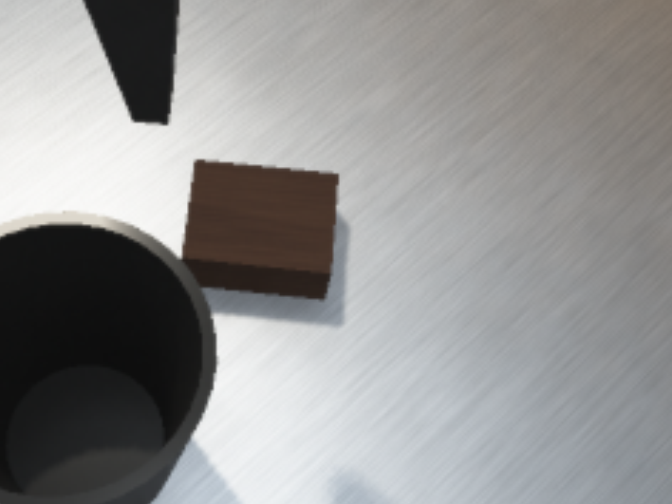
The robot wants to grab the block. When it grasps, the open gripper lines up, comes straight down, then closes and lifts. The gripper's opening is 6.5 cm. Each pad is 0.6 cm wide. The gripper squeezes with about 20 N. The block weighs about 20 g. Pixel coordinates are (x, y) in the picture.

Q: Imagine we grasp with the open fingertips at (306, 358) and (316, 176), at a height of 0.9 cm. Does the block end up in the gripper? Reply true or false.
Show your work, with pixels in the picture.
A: Way in: clear.
The fingers overlap it by 1.2 cm from their tips.
Width at the pads: 3.6 cm
Once gripped, the pads press on it about 5° from head-on.
Weight: about 20 g
Center of mass: (259, 229), 1.7 cm horizontally from the middle of where it's gripped
The pads can hold that.
Answer: true
